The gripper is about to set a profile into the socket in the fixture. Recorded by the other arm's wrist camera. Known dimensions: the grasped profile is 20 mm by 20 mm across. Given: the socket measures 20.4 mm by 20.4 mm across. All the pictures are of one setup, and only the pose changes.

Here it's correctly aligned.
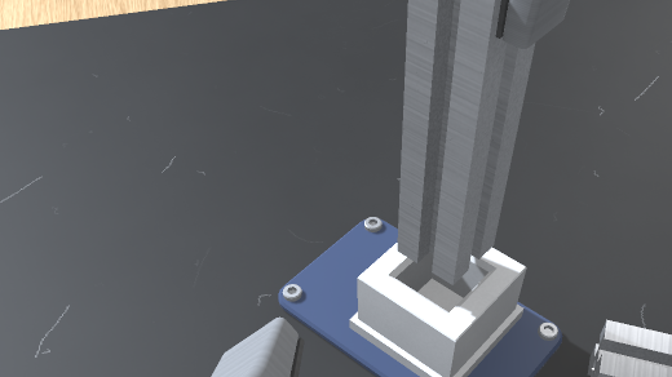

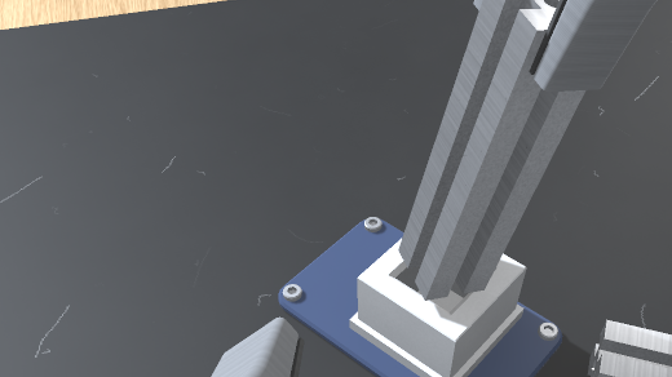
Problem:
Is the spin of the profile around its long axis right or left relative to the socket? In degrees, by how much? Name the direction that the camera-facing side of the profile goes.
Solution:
Left, 28°

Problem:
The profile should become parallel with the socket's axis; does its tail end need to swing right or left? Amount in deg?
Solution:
Left, 11°

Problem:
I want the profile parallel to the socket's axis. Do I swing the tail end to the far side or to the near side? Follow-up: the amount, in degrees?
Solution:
Near side, 4°

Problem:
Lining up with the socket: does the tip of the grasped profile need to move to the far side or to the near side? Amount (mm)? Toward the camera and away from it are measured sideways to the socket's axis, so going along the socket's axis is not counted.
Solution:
Far side, 1.7 mm

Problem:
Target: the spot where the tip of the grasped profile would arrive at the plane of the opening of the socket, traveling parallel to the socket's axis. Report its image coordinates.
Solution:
[440, 275]

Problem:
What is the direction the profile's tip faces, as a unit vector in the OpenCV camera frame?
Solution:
[-0.21, 0.60, 0.77]

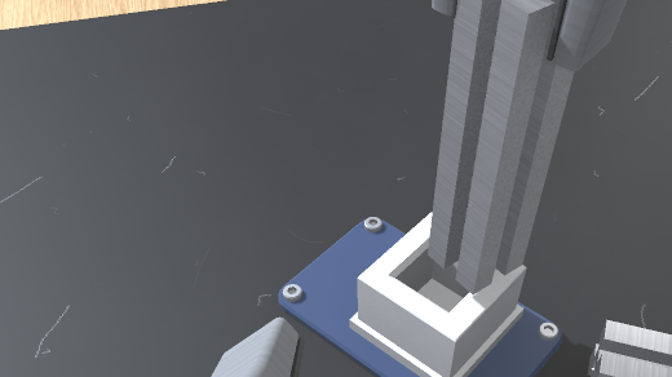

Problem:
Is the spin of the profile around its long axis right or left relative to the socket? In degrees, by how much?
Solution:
Left, 12°

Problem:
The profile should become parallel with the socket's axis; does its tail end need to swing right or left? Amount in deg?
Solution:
Left, 1°

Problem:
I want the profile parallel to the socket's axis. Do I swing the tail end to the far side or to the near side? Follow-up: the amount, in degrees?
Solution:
Near side, 2°

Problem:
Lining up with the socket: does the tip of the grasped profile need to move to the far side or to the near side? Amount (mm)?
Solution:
Near side, 2.9 mm

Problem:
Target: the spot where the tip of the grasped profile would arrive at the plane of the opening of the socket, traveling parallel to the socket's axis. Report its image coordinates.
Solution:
[473, 268]

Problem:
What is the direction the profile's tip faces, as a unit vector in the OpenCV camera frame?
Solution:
[-0.02, 0.62, 0.79]

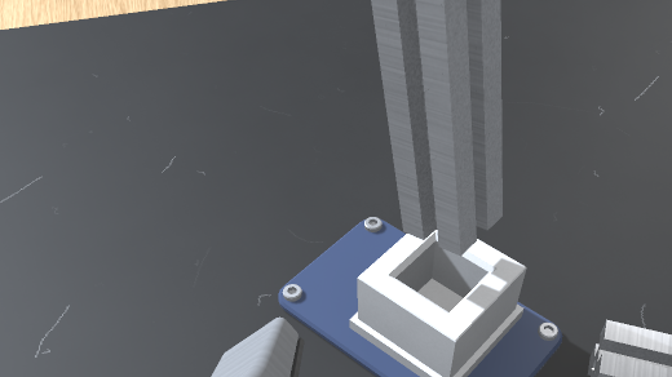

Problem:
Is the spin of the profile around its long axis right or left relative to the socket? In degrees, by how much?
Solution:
0°

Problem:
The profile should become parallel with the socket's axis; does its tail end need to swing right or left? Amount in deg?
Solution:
Right, 9°

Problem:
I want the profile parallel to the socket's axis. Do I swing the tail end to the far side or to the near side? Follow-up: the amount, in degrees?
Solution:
Near side, 6°

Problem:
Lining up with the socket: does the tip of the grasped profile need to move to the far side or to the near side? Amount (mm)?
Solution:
Near side, 2.4 mm

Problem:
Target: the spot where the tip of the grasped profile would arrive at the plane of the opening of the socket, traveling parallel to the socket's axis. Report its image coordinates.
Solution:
[447, 266]

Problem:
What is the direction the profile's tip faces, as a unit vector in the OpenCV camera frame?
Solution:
[0.14, 0.68, 0.72]

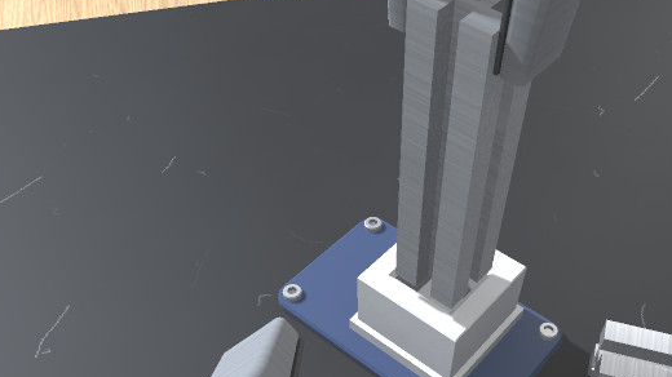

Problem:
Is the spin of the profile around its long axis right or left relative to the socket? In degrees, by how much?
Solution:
0°

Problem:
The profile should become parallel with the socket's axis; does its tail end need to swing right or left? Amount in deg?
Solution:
0°

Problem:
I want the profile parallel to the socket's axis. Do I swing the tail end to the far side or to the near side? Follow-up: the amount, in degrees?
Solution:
0°

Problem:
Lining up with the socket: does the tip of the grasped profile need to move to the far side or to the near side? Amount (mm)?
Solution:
Far side, 4.9 mm

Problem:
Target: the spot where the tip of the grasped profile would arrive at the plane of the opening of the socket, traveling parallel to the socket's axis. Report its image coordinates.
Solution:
[442, 284]

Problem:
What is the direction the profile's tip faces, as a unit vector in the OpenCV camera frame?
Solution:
[0.00, 0.58, 0.81]

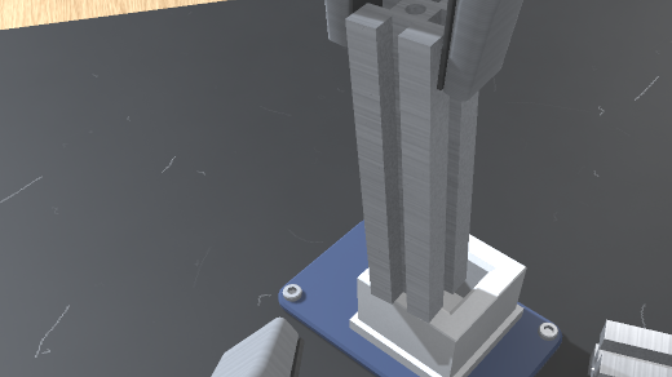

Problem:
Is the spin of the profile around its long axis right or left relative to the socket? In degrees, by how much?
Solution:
Right, 5°

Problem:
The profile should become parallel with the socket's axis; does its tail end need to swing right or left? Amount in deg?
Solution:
Right, 4°

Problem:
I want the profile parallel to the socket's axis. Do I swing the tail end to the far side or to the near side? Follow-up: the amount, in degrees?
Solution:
Near side, 2°

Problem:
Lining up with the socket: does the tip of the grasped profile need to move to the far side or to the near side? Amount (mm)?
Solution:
Far side, 9.1 mm

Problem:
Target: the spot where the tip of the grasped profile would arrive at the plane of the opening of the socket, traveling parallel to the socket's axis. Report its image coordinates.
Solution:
[418, 292]

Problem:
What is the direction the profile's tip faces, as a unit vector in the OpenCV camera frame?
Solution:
[0.06, 0.61, 0.79]

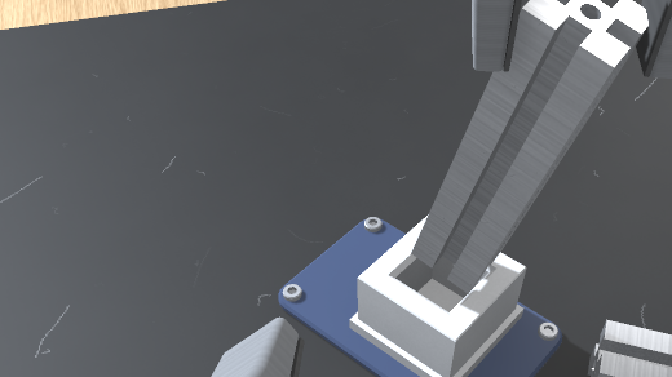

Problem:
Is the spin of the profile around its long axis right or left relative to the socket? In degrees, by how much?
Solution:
Right, 6°

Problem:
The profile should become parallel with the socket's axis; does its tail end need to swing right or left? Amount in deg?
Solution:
Left, 13°

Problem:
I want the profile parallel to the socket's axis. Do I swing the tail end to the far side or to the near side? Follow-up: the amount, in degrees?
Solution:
Far side, 7°

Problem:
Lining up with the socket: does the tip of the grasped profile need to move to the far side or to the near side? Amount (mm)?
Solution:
Far side, 0.3 mm

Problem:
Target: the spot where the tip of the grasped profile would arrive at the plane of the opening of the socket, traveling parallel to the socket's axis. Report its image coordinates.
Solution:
[454, 273]

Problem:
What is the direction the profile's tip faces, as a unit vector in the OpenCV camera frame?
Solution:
[-0.20, 0.44, 0.87]

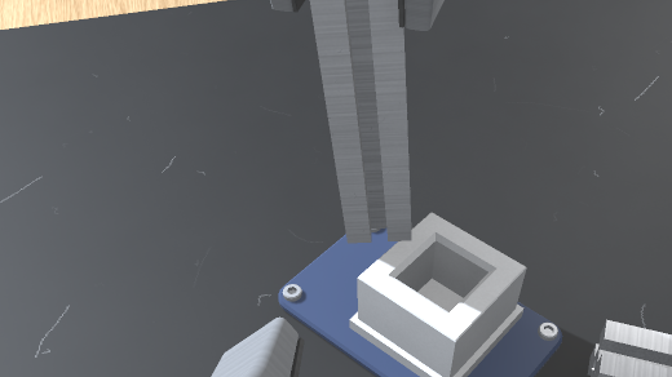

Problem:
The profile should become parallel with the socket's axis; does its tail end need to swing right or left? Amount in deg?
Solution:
Right, 4°

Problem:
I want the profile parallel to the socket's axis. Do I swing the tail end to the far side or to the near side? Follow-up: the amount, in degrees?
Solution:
Far side, 3°

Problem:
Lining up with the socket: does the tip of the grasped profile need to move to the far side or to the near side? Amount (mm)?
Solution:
Near side, 19.7 mm

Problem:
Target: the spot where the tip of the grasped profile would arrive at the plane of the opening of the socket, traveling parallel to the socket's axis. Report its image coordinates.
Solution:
[379, 221]

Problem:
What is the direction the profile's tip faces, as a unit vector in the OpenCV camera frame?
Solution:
[0.07, 0.55, 0.83]
